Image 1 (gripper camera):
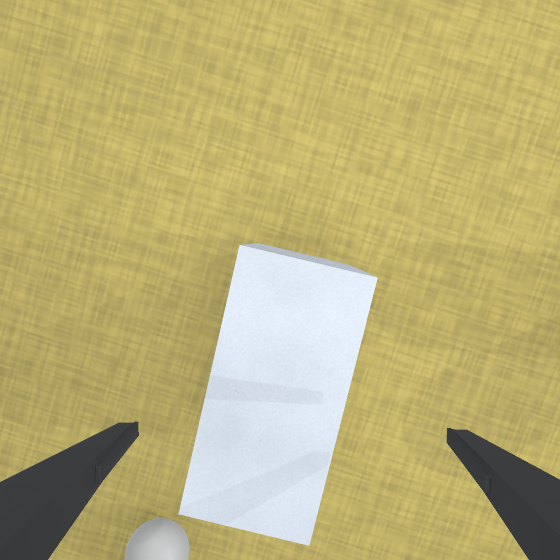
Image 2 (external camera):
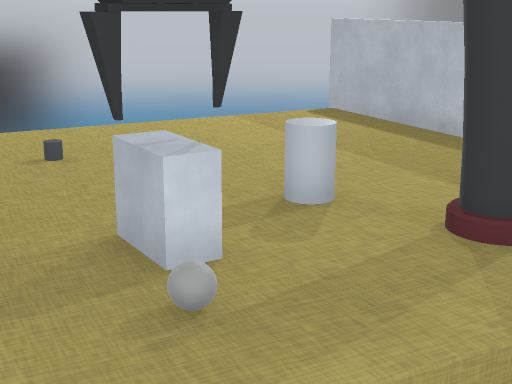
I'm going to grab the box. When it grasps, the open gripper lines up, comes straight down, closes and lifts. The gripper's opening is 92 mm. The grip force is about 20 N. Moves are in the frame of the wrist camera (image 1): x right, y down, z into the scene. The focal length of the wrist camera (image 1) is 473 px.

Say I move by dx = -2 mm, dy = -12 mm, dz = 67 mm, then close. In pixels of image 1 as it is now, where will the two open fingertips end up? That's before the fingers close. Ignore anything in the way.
(180, 354) and (388, 357)

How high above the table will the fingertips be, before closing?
41 mm

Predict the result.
It's held firmly, and lifts cleanly.
